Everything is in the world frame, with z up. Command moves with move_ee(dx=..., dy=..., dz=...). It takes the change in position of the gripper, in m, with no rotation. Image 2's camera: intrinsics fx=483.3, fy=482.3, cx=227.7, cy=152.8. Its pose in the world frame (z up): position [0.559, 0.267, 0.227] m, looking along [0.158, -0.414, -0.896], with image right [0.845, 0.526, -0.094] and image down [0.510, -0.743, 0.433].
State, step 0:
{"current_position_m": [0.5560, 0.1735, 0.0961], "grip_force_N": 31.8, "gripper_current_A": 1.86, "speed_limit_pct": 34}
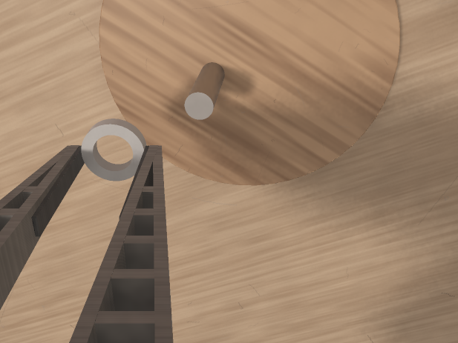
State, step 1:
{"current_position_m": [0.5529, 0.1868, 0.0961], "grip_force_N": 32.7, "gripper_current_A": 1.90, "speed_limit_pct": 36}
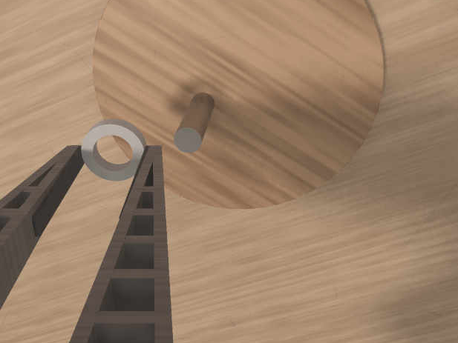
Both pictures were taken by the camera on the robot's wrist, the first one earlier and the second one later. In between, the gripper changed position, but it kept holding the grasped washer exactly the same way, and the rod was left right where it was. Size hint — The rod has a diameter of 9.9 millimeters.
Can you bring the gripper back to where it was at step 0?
move_ee(dx=0.0031, dy=-0.0133, dz=0.0000)
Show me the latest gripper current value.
1.90 A
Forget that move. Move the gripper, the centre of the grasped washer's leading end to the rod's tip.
move_ee(dx=0.0193, dy=0.0047, dz=-0.0205)
